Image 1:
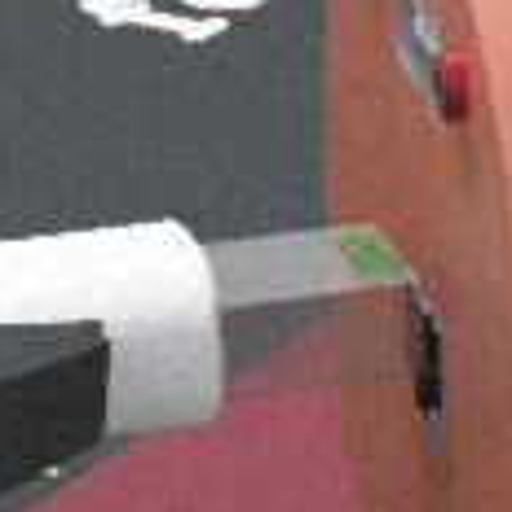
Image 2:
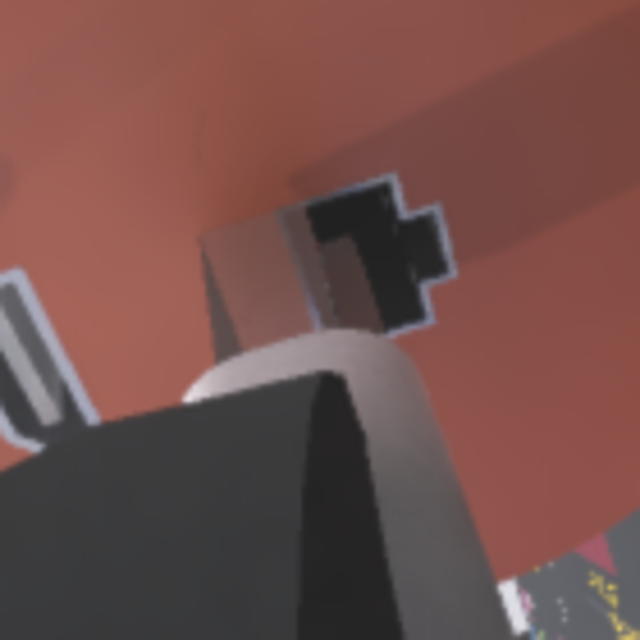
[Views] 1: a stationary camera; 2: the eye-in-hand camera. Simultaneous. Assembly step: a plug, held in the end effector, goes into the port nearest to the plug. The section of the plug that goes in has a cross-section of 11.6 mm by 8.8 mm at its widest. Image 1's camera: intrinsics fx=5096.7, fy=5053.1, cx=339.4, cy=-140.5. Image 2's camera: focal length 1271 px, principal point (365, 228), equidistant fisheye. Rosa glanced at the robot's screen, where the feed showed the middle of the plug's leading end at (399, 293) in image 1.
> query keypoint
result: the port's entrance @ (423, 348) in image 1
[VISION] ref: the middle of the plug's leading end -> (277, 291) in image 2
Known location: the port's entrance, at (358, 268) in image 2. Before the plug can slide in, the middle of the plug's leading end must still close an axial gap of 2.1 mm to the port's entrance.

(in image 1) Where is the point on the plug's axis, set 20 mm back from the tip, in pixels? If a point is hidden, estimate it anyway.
(128, 330)

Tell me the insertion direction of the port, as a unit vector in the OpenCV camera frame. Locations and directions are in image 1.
[0.98, -0.07, 0.18]

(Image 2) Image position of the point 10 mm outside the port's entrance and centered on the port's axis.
(391, 369)

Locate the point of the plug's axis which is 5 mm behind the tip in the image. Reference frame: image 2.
(287, 335)

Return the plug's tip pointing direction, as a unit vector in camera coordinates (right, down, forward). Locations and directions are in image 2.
[-0.18, -0.48, 0.86]

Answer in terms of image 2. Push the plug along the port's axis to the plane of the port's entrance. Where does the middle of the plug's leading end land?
(272, 271)

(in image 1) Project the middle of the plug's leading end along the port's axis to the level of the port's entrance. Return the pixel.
(427, 290)

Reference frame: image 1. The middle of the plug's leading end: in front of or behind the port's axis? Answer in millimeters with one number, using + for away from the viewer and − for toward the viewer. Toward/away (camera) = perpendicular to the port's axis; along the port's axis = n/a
-3.9

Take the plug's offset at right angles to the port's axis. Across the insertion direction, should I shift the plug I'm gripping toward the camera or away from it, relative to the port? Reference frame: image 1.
I should shift it away from the camera.

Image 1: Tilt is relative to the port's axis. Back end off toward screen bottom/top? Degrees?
Toward screen bottom, 2°

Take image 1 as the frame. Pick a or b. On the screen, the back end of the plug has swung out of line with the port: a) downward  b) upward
a

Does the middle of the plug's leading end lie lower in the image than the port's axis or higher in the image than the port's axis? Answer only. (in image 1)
higher

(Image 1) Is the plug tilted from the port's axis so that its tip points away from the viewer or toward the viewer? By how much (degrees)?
away, 5°

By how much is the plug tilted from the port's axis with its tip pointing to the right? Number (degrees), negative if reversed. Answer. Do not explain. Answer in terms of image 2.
0

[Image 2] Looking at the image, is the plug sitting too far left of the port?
Yes

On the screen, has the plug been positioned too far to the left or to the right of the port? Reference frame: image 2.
It has been positioned too far to the left.
